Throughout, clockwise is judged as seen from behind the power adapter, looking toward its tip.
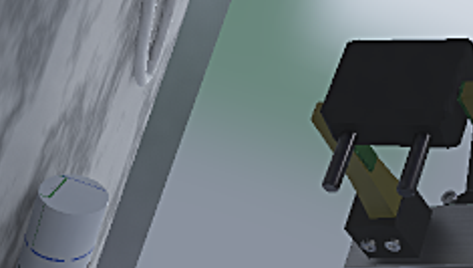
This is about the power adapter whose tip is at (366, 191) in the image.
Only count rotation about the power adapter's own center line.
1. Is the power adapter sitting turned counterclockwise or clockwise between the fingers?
Counterclockwise
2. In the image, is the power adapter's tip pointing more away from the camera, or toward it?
Toward
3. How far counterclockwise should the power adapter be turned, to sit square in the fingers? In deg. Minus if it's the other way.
-10
